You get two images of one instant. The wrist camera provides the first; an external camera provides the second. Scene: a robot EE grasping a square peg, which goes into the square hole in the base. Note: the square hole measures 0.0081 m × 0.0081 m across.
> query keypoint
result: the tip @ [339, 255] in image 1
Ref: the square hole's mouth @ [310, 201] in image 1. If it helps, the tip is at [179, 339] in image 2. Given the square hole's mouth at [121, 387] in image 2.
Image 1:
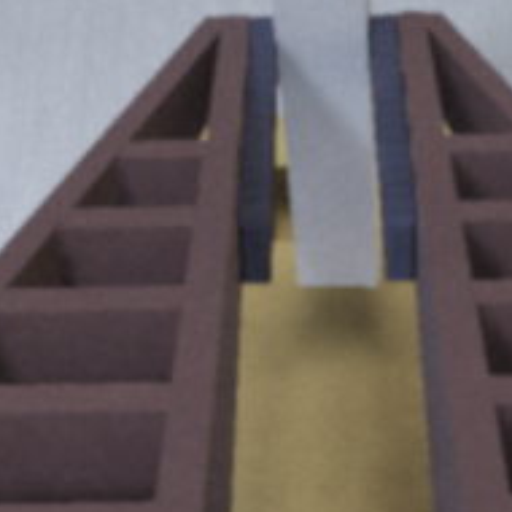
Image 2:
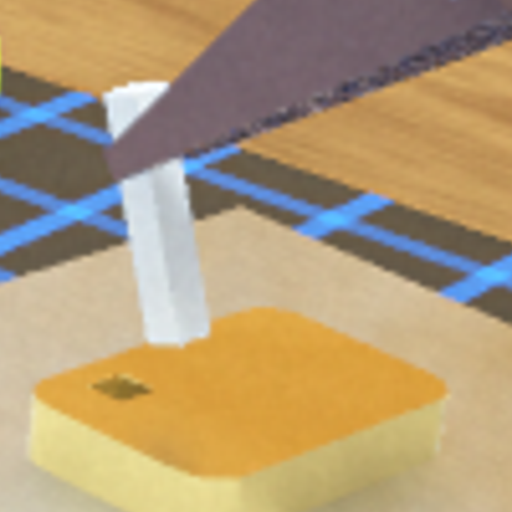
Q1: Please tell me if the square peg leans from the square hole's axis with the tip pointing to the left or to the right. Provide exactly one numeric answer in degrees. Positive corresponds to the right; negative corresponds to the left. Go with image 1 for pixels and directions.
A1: 1
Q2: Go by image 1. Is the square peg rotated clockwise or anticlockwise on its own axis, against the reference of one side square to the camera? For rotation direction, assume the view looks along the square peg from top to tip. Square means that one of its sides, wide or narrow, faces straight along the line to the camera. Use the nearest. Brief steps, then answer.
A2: Across its tip, its midline runs from [301, 255] to [378, 255]
Square to the camera, that would run from [301, 258] to [378, 252]
So it's rolled about 5° clockwise
So: clockwise
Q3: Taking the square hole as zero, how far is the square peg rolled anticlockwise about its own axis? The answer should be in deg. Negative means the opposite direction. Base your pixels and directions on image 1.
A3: -3
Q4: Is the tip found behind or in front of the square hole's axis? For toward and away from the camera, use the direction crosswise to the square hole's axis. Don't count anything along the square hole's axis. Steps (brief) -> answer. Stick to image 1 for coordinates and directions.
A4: Image 1: tip at [339, 255], square hole at [310, 201]
Image 2: tip at [179, 339], square hole at [121, 387]
Let g be the gap along the axis, d the offset away from image 1's camera, and s the offset to the right in image 1
s ≈ 2.7 mm
In image 1 it looks -5.4 mm out along the axis: 0.31 g + 0.95 d - 0.02 s = -5.4
In image 2 it looks 9.0 mm out along the axis: 0.91 g + 0.26 d + 0.32 s = 9.0
Solving: g = 11.6 mm, d = -9.4 mm
So: in front
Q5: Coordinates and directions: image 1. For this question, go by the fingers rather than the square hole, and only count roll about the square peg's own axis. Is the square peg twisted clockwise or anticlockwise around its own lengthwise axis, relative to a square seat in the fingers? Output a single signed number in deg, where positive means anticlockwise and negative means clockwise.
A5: -3
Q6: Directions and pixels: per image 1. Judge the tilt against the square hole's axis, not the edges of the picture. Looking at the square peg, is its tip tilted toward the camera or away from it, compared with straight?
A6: toward
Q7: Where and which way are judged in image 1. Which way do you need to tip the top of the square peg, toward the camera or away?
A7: toward
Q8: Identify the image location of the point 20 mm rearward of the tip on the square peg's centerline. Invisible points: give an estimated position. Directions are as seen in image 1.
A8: [330, 123]
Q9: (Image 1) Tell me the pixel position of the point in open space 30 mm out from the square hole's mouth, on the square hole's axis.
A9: [303, 98]
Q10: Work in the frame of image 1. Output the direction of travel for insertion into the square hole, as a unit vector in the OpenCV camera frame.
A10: [0.01, 0.47, 0.88]
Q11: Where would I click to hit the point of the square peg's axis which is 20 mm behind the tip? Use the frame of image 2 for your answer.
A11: [159, 224]
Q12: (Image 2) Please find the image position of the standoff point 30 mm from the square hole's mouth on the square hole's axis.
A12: [137, 225]
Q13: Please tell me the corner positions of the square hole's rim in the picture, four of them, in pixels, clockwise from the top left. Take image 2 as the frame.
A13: [87, 384], [120, 373], [154, 389], [122, 401]
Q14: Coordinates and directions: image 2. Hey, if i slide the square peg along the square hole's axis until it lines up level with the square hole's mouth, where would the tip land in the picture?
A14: [172, 402]
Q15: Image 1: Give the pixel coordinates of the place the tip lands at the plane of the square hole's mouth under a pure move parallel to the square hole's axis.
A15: [340, 287]
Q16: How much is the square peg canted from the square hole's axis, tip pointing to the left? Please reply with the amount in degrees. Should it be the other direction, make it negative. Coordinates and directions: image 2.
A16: -16
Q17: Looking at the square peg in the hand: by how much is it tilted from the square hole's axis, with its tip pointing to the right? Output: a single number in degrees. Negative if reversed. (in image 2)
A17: 16
